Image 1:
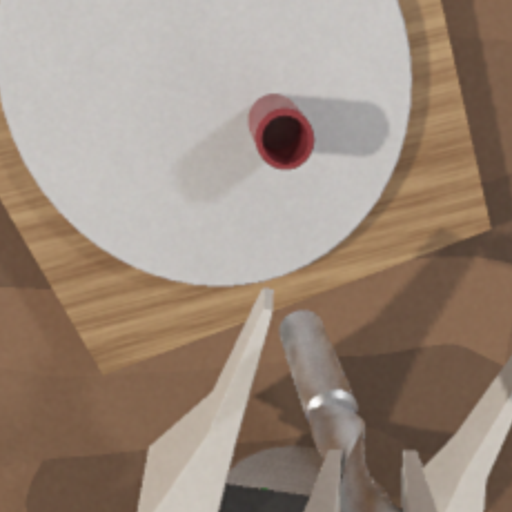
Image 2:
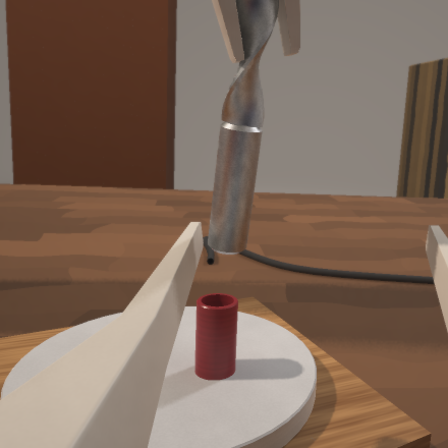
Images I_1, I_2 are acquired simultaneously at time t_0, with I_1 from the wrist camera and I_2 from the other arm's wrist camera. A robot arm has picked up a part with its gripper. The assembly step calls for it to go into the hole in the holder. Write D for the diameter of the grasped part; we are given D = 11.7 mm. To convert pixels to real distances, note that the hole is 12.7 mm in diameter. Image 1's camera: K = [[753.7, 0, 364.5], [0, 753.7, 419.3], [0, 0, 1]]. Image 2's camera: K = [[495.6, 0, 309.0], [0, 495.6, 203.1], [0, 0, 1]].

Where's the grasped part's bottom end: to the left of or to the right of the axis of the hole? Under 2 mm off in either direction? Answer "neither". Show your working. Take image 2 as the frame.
Leading end at (226, 248), hole at (217, 300)
Gap along the axis ≈ 32.9 mm
Pushed straight in, it lands at (223, 349)
Its miss has a component of 7.2 px to the right
Scale that way ≈ 2.89 px/mm
Offset = 7.2 / 2.89 = 2.5 mm
So: right
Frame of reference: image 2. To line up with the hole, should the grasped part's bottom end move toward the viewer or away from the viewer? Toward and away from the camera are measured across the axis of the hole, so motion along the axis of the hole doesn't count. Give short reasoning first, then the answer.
Leading end at (226, 248), hole at (217, 300)
Gap along the axis ≈ 32.9 mm
Pushed straight in, it lands at (223, 349)
Its miss has a component of 48.8 px toward the viewer
Scale that way ≈ 1.2 px/mm
Offset = 48.8 / 1.2 = 40.7 mm
So: away
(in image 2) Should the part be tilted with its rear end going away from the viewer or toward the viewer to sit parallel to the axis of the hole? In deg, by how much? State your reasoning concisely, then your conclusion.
If it were straight, the part would be seen about 74° from end-on
It's seen about 67° from end-on
Its rear end leans 74 - 67 = 7° toward the viewer, so its leading end points away from the viewer
So: 7 deg away
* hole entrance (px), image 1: (285, 140)
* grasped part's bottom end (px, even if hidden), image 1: (300, 327)
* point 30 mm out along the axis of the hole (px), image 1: (299, 163)
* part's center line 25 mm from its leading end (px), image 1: (320, 382)
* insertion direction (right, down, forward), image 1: [-0.20, -0.50, 0.84]
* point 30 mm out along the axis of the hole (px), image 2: (220, 225)
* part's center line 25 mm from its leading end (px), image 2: (236, 167)
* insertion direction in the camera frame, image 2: [-0.07, 0.98, 0.18]
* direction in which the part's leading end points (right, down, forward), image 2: [-0.16, 0.94, 0.29]
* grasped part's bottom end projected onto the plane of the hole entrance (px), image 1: (286, 284)
